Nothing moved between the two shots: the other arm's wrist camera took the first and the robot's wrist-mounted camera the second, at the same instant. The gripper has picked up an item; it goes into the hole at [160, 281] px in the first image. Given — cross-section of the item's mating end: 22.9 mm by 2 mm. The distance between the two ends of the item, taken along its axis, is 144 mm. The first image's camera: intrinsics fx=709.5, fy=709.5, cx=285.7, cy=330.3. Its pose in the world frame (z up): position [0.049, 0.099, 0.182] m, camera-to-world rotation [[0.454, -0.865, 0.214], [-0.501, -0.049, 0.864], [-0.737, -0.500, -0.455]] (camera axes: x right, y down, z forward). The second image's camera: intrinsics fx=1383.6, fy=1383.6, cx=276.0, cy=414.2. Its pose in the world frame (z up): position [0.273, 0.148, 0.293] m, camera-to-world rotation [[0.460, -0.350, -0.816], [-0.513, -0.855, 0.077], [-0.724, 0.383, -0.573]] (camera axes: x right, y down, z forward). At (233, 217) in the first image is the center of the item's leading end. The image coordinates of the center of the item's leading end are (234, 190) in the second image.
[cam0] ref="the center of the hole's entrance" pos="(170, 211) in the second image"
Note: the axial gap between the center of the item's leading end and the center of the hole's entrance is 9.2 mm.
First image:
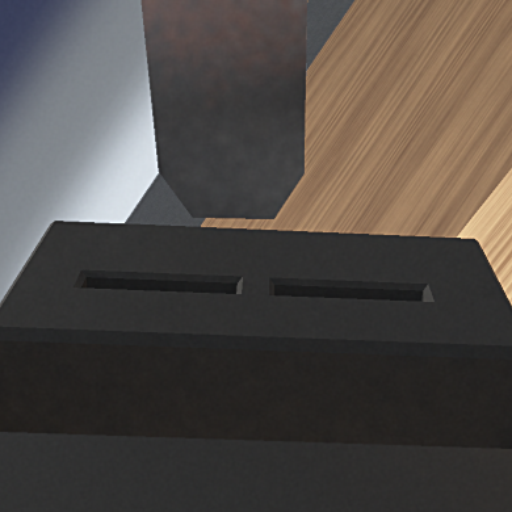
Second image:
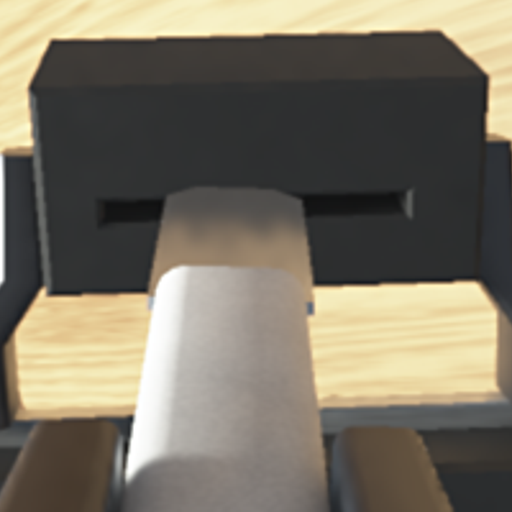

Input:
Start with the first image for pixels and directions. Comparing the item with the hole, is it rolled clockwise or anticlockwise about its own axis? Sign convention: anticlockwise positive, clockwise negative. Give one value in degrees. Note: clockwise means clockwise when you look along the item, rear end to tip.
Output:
-3
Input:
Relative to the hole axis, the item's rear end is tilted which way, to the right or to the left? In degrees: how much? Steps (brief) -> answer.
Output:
Tip at (233, 217)
20 mm back along its center line: (228, 92)
If it were straight, that would be at (234, 92)
The difference has a component of 6.4 px to the left
At about 6.78 px/mm, that's 6.4 / 6.78 = 0.9 mm
Its rear end leans asin(0.9 / 20) = 3° that way, so its tip points to the right
=> Left, 3°
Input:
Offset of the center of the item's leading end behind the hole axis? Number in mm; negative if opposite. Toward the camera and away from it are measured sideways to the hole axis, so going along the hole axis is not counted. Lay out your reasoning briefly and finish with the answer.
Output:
The first image: tip at (233, 217), hole at (160, 281)
The second image: tip at (234, 190), hole at (170, 211)
Let g be the gap along the axis, d the offset away from the first image's camera, and s the offset to the right in the first image
s ≈ 12.1 mm
In the first image it looks 10.0 mm out along the axis: 0.87 g + 0.49 d - 0.03 s = 10.0
In the second image it looks -3.8 mm out along the axis: 0.28 g - 0.95 d - 0.15 s = -3.8
Solving: g = 9.2 mm, d = 4.8 mm
=> 4.8
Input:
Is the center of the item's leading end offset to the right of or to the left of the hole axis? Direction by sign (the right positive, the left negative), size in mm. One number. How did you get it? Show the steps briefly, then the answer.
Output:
Tip at (233, 217), hole at (160, 281)
Gap along the axis ≈ 9.2 mm
Pushed straight in, it lands at (233, 266)
Its miss has a component of 73.3 px to the right
Scale that way ≈ 6.04 px/mm
Offset = 73.3 / 6.04 = 12.1 mm
=> 12.1
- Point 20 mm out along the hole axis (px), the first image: (153, 163)
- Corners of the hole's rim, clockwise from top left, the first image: (85, 272), (237, 278), (236, 291), (79, 285)
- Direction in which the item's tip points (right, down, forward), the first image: [0.00, 0.83, 0.55]
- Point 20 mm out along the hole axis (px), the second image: (169, 245)
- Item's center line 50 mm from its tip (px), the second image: (231, 286)
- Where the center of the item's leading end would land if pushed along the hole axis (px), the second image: (232, 177)
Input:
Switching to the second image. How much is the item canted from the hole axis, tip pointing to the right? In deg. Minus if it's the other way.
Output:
3
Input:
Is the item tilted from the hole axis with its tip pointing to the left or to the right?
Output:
Right
